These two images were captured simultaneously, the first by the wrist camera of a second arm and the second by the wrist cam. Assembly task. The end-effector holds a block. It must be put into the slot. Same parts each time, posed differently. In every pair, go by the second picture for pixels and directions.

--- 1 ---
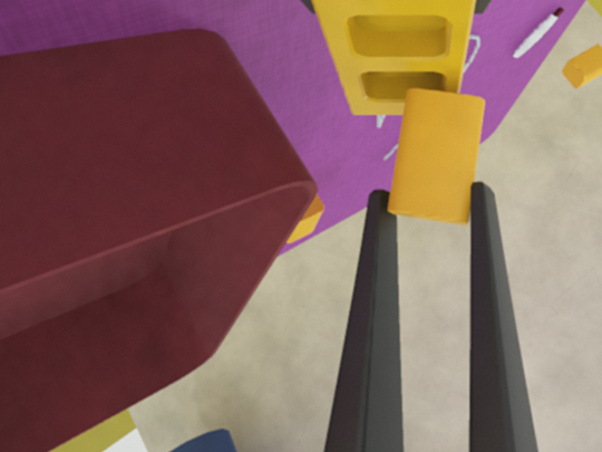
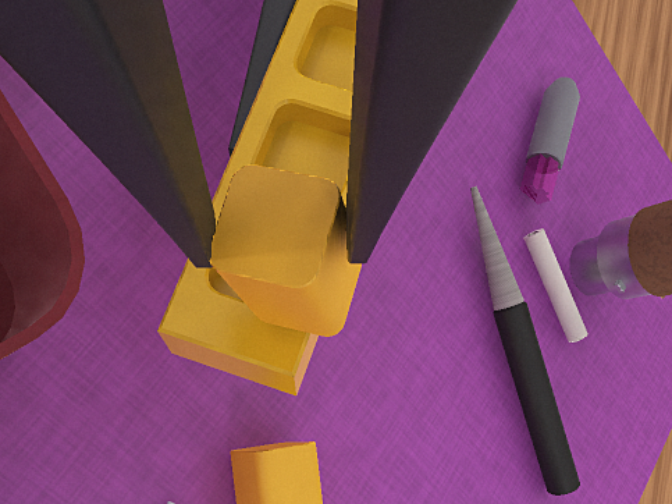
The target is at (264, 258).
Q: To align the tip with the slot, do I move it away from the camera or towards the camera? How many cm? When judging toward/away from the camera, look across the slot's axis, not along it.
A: away, 0.85 cm

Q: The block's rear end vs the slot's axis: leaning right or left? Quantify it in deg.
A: left, 10°

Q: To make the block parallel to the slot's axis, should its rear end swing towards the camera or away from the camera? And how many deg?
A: away, 2°

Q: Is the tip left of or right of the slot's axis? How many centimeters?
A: right, 0.90 cm

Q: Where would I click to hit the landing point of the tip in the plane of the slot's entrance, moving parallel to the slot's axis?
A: (308, 289)

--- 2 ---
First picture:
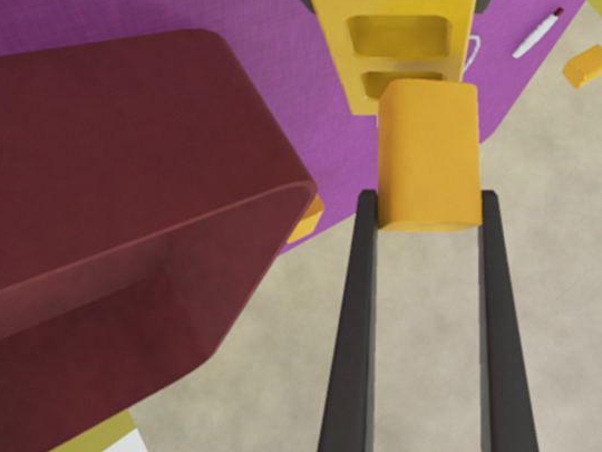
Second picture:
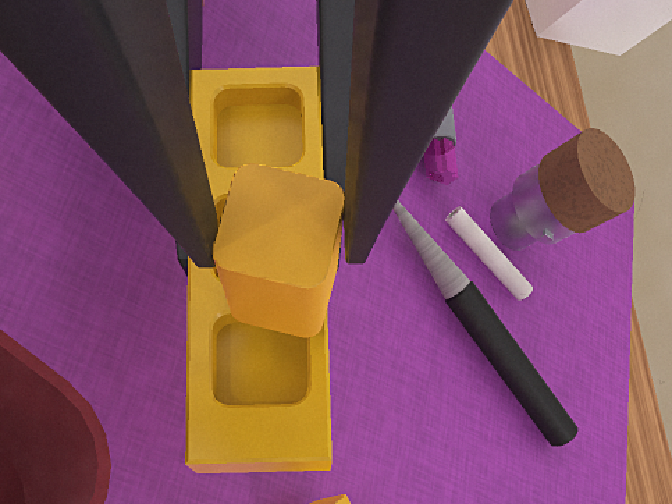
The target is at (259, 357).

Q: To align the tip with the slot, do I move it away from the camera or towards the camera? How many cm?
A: towards, 1.30 cm

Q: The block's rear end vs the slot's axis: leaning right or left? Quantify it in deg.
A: right, 1°

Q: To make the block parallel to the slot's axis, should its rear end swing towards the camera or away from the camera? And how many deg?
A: away, 2°

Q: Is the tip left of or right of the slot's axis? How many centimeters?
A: right, 0.82 cm

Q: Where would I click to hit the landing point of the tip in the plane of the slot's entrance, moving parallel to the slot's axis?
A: (285, 297)
